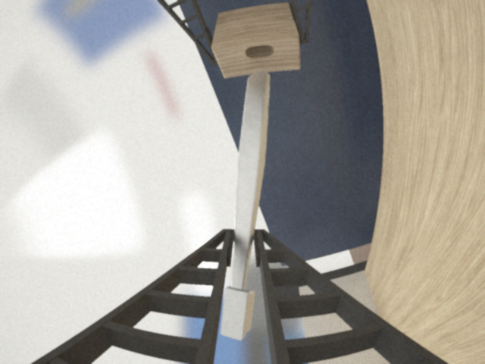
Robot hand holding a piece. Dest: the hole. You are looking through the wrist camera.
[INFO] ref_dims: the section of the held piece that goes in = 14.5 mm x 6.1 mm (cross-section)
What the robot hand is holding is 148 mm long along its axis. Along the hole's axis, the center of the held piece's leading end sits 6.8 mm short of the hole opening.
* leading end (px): [259, 73]
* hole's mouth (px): [259, 51]
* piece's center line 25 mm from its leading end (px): [256, 103]
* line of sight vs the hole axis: 37°
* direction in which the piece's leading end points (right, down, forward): [0.10, -0.96, 0.28]
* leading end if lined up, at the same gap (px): [260, 58]
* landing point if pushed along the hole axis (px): [259, 66]
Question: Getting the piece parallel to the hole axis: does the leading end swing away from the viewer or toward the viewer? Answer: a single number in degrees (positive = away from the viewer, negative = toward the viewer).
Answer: +1
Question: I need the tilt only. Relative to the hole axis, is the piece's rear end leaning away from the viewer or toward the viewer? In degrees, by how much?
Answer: 1° away
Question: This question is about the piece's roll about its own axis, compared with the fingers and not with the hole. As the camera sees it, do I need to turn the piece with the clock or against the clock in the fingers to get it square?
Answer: with
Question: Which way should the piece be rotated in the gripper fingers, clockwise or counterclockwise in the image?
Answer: Clockwise
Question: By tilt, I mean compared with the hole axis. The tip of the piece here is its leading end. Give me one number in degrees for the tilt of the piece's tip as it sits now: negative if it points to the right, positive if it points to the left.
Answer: -5°
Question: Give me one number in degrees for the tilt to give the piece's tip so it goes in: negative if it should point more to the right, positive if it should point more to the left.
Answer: +5°
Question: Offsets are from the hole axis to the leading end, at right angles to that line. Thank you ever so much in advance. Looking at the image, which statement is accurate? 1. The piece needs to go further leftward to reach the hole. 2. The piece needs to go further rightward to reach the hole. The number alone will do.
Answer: 2
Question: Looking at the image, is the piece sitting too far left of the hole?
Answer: Yes
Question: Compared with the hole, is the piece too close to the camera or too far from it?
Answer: Too far
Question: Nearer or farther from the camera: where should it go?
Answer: nearer
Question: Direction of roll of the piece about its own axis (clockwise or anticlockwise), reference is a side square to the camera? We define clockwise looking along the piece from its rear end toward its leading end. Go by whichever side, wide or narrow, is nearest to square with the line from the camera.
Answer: anticlockwise
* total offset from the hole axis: 12.7 mm
